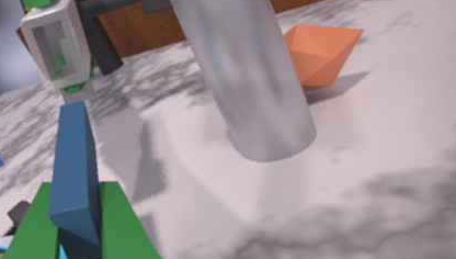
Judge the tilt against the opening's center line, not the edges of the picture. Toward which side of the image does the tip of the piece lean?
Left
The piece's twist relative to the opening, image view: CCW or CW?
CW
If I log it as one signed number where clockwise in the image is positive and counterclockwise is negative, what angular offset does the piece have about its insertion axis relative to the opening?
3°
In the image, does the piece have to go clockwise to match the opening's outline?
No.
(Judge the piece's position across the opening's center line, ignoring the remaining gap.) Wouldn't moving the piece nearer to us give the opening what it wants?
Yes
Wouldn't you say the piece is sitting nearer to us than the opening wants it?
No
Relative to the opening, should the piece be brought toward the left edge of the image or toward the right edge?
It should be brought toward the left edge.
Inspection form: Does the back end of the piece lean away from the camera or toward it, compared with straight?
The back end leans 2° toward the camera.
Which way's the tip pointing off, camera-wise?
Away from the camera.
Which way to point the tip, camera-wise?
Toward the camera.
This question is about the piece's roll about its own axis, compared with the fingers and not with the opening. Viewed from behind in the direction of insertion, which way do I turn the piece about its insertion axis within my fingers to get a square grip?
Clockwise
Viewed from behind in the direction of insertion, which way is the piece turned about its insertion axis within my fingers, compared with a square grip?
Anticlockwise
